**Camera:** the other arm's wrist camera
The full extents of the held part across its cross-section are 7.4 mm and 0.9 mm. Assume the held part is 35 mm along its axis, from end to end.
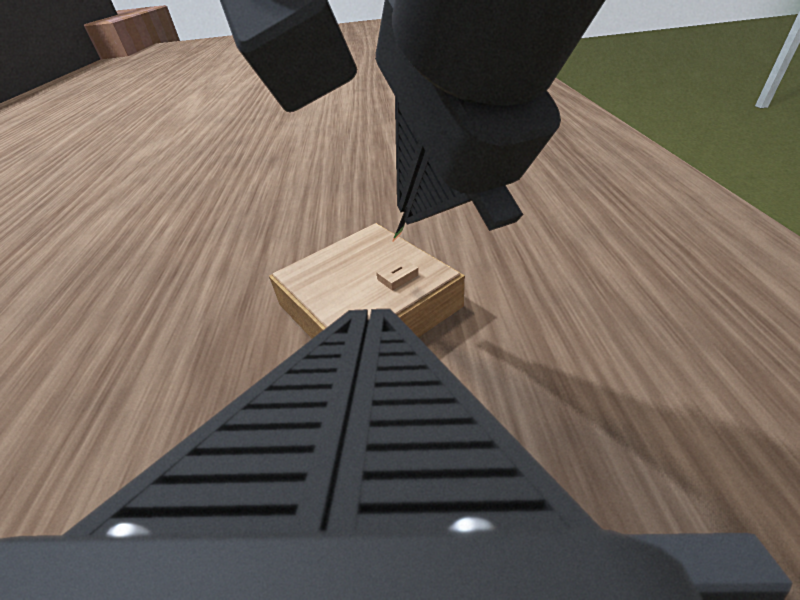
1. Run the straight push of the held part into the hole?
Not yet. Swing the held part's upper end 15 degrees left and 28 degrees to the far side, pivoting on its tip. Turn it 14 degrees clockwise, as seen from its upper end. Move the held part 1.7 mm left and 4.1 mm to the far side. Then slide it straight in.
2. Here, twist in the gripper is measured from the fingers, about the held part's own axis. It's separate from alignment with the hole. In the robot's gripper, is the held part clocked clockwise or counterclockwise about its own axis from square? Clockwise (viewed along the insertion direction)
Counterclockwise
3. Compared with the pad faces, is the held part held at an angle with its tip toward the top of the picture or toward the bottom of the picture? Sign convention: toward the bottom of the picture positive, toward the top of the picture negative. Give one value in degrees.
0
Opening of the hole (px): (397, 269)
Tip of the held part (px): (396, 237)
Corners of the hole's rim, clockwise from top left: (391, 272), (401, 266), (403, 267), (393, 273)
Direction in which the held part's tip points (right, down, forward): [-0.21, 0.37, 0.91]
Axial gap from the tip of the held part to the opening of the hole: 26.7 mm
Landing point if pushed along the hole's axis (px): (400, 273)
